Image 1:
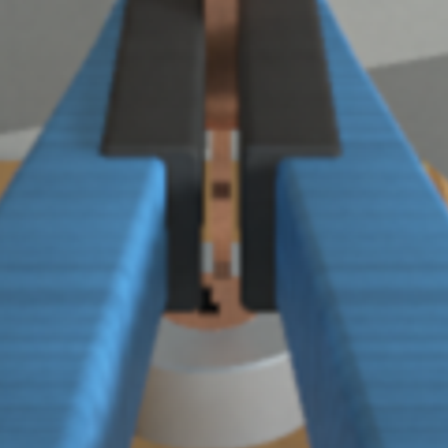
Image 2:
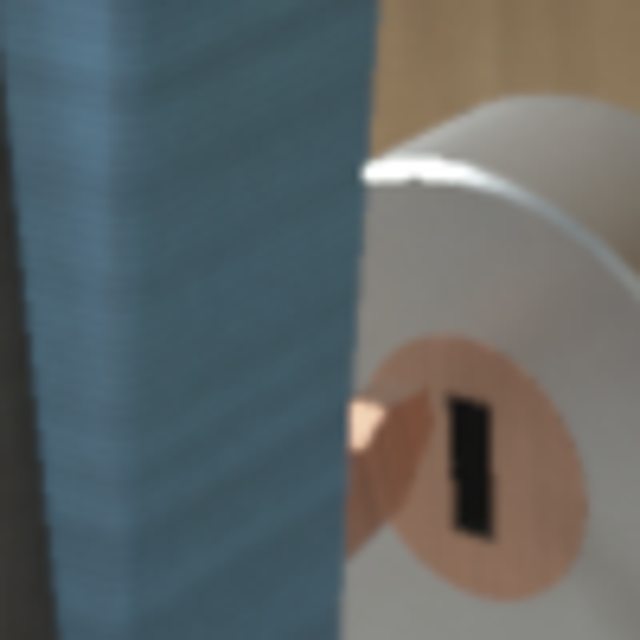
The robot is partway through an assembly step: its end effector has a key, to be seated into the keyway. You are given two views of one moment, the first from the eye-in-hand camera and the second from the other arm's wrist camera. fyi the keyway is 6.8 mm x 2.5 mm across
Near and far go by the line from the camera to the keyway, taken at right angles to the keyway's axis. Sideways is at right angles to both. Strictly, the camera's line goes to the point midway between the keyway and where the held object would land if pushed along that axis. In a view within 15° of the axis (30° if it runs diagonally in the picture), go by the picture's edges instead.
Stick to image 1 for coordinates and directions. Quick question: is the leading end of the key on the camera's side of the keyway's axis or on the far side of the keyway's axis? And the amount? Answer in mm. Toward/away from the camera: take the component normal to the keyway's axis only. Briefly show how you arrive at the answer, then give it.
Image 1: leading end at x=221, y=300, keyway at x=209, y=300
Image 2: leading end at x=411, y=399, keyway at x=472, y=467
Let g be the gap along the axis, d the offset away from image 1's camera, and s the offset to the right in image 1
s ≈ 1.4 mm
In image 1 it looks 0.0 mm out along the axis: 0.85 g + 0.52 d = 0.0
In image 2 it looks -3.9 mm across the axis (down is positive): 0.79 d - 0.61 s = -3.9
Solving: g = 2.4 mm, d = -3.9 mm
Final answer: camera's side, 3.9 mm
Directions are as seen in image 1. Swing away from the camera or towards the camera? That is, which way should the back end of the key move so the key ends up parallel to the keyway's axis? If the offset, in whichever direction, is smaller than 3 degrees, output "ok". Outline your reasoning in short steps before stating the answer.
If it were straight, the key would be seen about 59° from end-on
It's seen about 72° from end-on
Its back end leans 72 - 59 = 13° away from the camera, so its leading end points towards the camera
Final answer: towards
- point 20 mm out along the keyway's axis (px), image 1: x=208, y=141
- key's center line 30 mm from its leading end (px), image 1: x=221, y=33
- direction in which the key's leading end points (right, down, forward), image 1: [0.00, 0.98, 0.17]
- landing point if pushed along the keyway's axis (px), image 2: x=442, y=380
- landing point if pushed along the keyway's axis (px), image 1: x=221, y=318
